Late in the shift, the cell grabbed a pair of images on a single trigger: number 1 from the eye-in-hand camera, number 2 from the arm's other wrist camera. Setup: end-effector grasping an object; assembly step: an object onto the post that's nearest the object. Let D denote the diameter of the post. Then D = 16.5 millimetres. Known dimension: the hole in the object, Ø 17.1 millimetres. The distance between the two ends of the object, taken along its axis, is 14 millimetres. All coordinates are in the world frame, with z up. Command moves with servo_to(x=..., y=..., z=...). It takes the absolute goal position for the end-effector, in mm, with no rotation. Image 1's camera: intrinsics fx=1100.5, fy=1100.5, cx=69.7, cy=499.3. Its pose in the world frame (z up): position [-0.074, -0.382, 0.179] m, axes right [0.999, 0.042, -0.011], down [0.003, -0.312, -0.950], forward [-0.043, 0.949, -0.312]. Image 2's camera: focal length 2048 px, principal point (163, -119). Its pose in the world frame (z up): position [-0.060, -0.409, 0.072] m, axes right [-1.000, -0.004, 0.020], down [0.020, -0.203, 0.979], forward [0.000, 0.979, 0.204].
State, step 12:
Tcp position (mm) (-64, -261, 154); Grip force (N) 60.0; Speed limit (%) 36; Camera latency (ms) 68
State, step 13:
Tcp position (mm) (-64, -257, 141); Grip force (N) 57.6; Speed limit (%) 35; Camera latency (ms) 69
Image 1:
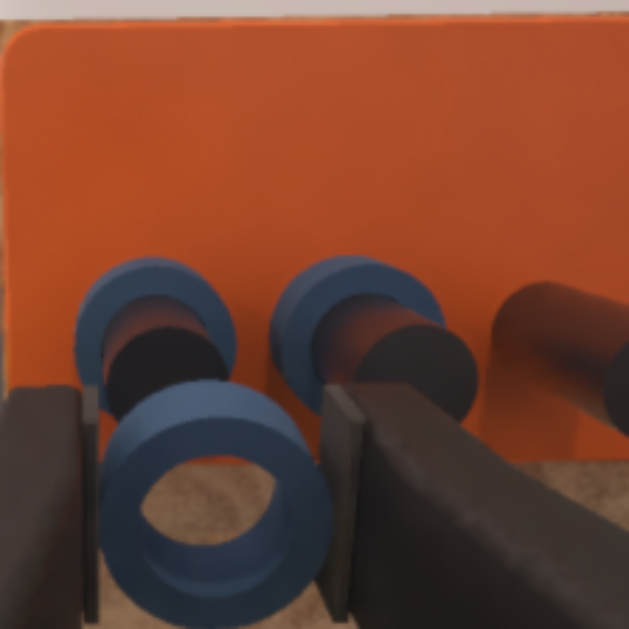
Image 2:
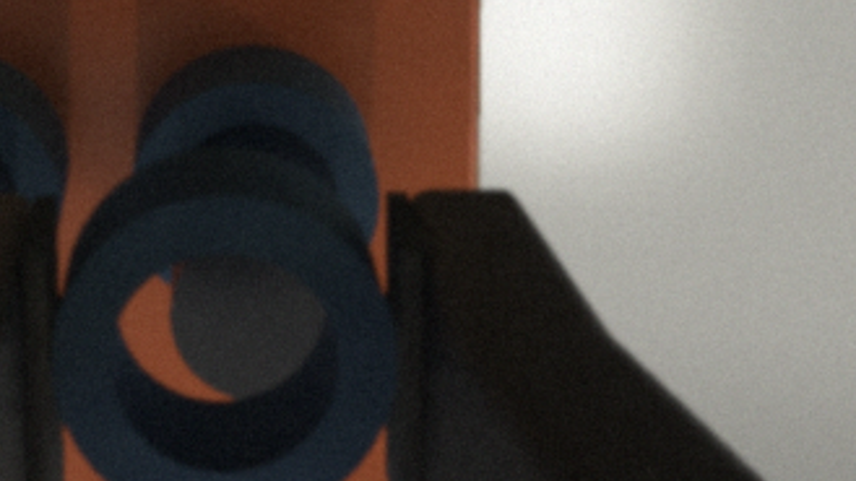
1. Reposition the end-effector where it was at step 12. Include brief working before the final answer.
Now at (-64, -257, 141)
Move by (0, -4, 13)
x: -64 + 0 = -64
y: -257 - 4 = -261
z: 141 + 13 = 154
Answer: servo_to(x=-64, y=-261, z=154)
